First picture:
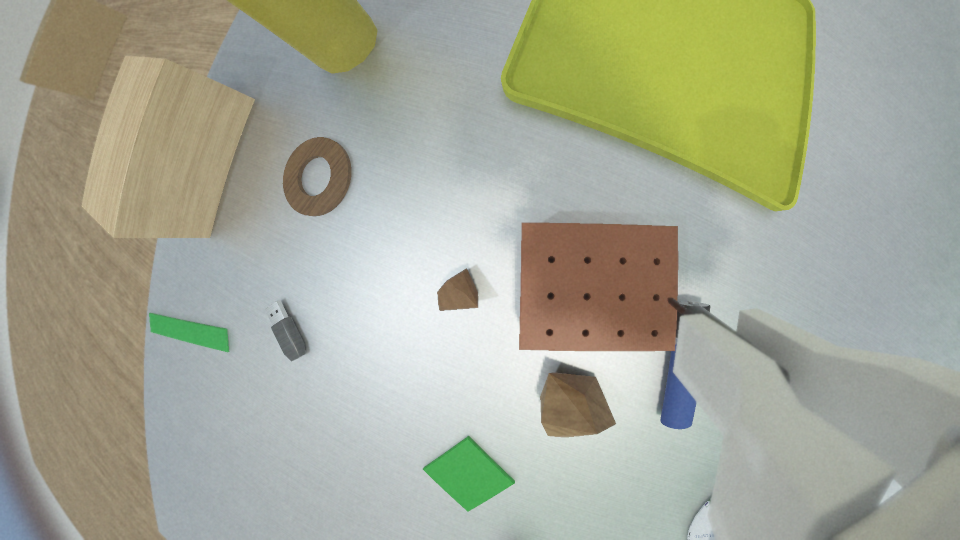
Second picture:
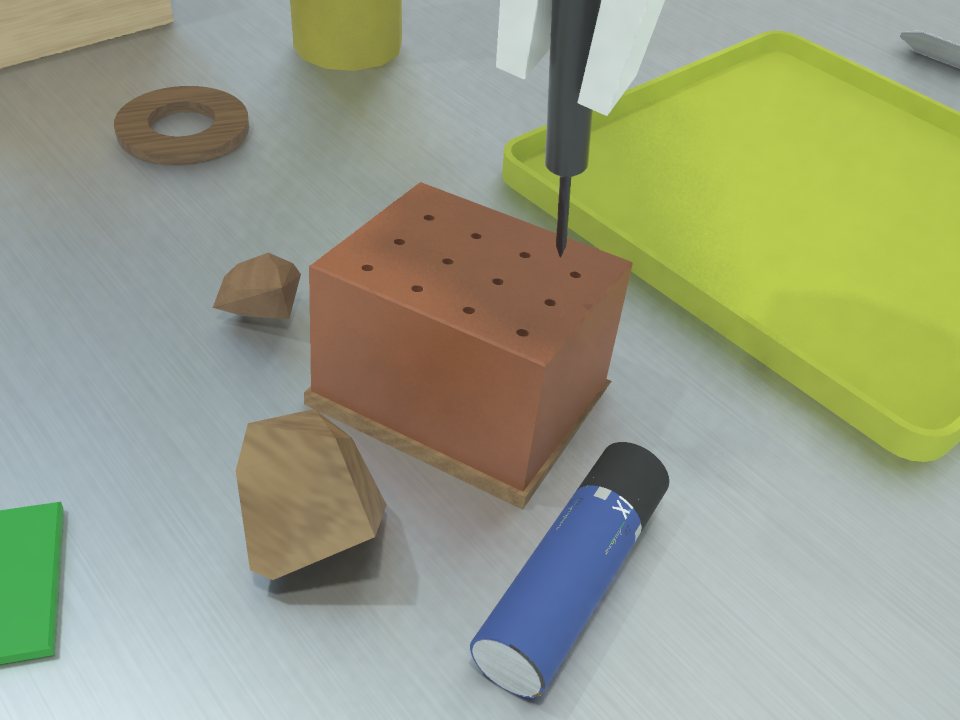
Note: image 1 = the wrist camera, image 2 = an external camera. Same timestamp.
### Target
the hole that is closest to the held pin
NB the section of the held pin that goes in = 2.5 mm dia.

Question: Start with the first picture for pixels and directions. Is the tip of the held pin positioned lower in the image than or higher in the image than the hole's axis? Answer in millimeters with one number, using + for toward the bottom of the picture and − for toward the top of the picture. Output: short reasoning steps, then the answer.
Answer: Leading end at (667, 298), hole at (656, 297)
Gap along the axis ≈ 13.2 mm
Pushed straight in, it lands at (657, 296)
Its miss has a component of 1.2 px toward the top of the picture
Scale that way ≈ 2.5 px/mm
Offset = 1.2 / 2.5 = 0.5 mm
So: -0.5

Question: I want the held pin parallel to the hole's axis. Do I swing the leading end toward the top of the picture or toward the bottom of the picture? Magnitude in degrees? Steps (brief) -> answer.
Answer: Leading end at (667, 298)
20 mm back along its center line: (686, 313)
If it were straight, that would be at (687, 301)
The difference has a component of 12.0 px toward the bottom of the picture
At about 3.14 px/mm, that's 12.0 / 3.14 = 3.8 mm
Its tail end leans asin(3.8 / 20) = 11° that way, so its leading end points toward the top of the picture
So: down, 11°
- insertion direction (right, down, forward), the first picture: [0.15, 0.02, 0.99]
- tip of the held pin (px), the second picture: (560, 256)
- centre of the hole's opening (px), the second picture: (550, 302)
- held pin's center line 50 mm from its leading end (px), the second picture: (572, 71)
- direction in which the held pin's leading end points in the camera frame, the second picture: [0.01, 0.65, 0.76]
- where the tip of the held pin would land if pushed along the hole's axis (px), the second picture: (552, 302)
